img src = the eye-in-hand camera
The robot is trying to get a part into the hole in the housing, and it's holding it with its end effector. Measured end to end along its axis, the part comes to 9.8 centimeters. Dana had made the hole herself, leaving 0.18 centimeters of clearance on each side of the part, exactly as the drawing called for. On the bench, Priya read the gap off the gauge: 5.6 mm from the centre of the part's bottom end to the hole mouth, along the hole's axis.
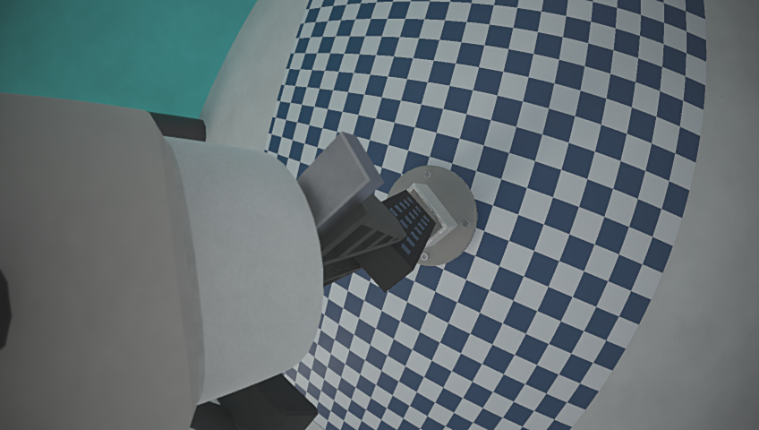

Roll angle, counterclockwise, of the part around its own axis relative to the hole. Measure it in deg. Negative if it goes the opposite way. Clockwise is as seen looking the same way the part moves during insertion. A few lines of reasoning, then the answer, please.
Across its tip, its midline runs from (397, 197) to (427, 230)
Matched to the hole, that would run from (397, 197) to (427, 230)
So it's rolled about 0°
Final answer: 0
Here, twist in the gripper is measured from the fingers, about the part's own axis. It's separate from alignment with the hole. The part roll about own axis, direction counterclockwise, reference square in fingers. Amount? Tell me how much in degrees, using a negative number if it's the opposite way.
4
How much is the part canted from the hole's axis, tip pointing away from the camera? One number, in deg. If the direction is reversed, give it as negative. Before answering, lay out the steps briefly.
Tip at (412, 213)
50 mm back along its center line: (397, 228)
If it were straight, that would be at (374, 216)
The difference has a component of 20.5 px toward the camera
At about 1.52 px/mm, that's 20.5 / 1.52 = 13.5 mm
Its back end leans asin(13.5 / 50) = 16° that way, so its tip points away from the camera
Final answer: 16
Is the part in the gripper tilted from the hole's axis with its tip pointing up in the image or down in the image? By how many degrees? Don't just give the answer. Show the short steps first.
Tip at (412, 213)
50 mm back along its center line: (397, 228)
If it were straight, that would be at (374, 216)
The difference has a component of 13.8 px down in the image
At about 1.78 px/mm, that's 13.8 / 1.78 = 7.8 mm
Its back end leans asin(7.8 / 50) = 9° that way, so its tip points up in the image
Final answer: up, 9 degrees
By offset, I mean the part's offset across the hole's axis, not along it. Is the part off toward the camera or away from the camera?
away from the camera
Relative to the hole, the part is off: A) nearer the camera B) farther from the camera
B
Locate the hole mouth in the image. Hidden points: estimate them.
(417, 215)
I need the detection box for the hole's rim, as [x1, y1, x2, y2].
[394, 188, 442, 243]
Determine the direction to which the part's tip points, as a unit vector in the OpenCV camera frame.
[0.27, -0.17, 0.95]
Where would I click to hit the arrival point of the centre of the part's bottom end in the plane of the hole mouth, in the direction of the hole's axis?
(416, 213)
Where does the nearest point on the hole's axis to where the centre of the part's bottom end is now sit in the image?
(414, 216)
